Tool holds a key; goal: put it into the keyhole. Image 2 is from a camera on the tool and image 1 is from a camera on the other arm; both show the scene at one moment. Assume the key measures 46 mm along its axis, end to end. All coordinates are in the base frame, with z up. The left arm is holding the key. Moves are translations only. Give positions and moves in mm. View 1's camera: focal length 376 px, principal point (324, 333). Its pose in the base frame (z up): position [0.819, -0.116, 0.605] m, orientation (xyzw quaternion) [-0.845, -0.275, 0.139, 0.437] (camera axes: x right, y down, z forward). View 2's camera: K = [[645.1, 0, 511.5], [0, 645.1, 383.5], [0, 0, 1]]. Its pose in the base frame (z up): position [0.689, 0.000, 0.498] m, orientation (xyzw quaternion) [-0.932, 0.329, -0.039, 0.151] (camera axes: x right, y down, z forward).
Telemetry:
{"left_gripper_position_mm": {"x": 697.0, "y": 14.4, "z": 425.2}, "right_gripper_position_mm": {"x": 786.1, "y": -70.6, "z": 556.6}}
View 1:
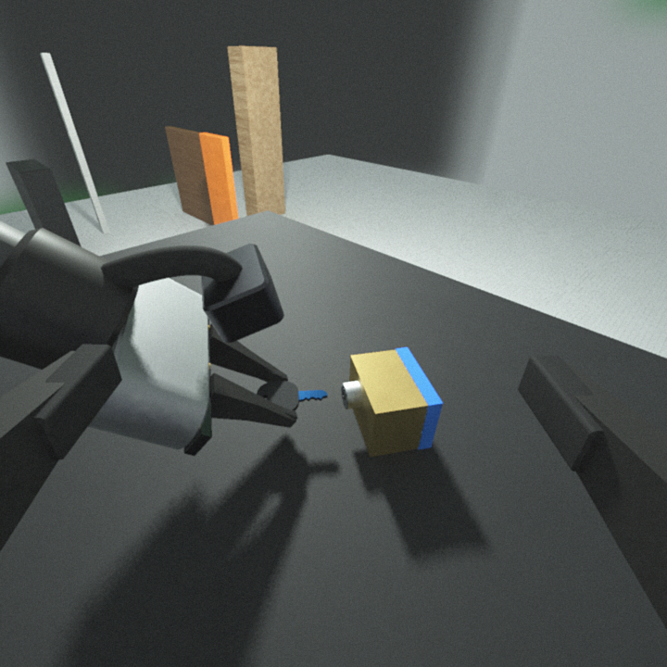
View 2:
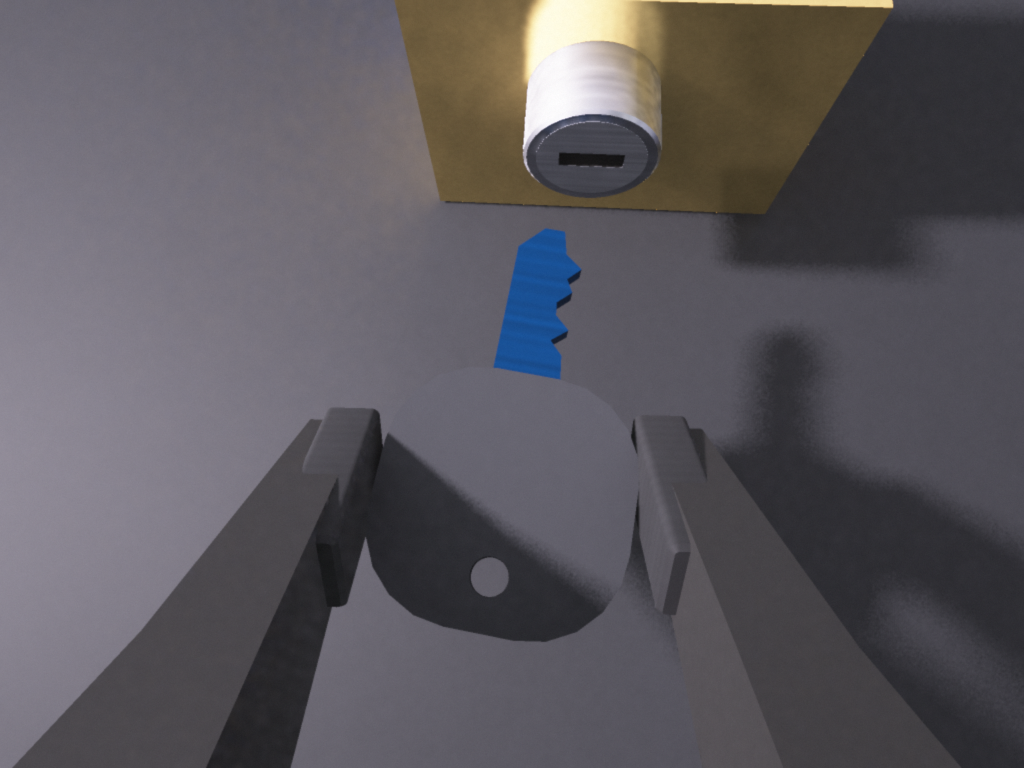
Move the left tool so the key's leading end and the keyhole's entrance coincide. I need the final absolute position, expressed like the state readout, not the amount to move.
{"x": 707.0, "y": 19.3, "z": 426.1}
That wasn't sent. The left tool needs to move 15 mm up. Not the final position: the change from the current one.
{"x": 0.0, "y": 0.0, "z": 15.0}
